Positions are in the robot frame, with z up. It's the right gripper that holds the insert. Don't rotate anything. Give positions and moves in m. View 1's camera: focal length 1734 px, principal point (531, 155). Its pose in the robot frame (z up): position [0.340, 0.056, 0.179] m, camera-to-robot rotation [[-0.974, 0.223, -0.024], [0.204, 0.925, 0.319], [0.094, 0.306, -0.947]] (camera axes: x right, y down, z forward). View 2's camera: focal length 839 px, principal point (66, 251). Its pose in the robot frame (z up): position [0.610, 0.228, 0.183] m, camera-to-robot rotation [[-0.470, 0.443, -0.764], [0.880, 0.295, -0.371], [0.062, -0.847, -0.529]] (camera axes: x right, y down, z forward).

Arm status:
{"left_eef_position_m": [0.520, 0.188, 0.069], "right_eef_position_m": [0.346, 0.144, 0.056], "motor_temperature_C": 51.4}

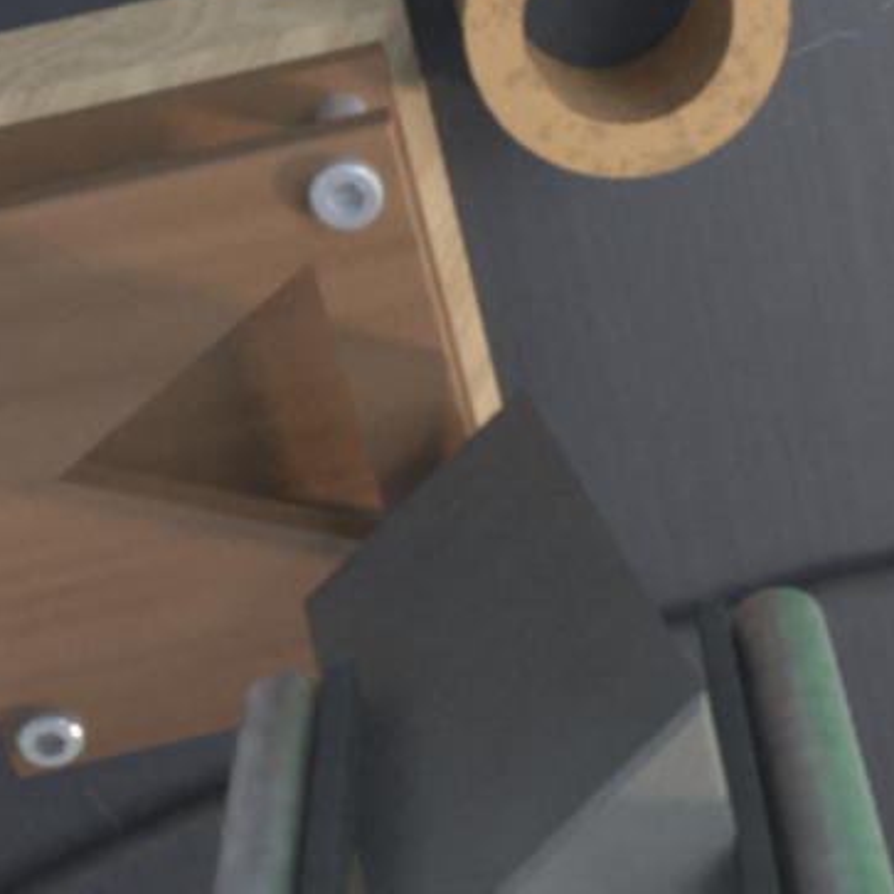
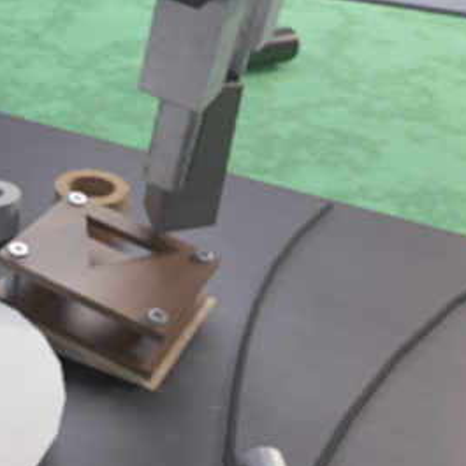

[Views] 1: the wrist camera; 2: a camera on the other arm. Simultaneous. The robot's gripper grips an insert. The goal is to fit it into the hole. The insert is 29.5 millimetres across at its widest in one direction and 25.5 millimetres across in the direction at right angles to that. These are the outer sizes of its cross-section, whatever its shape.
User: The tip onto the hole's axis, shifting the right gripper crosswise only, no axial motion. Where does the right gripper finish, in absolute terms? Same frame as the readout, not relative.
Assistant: [0.364, 0.131, 0.058]
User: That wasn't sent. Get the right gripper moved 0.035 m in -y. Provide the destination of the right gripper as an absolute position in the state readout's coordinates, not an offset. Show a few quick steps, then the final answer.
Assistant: Now at [0.346, 0.144, 0.056]
Move by [0.000, -0.035, 0.000]
x: 0.346 + 0.000 = 0.346
y: 0.144 - 0.035 = 0.109
z: 0.056 + 0.000 = 0.056
So: [0.346, 0.109, 0.056]
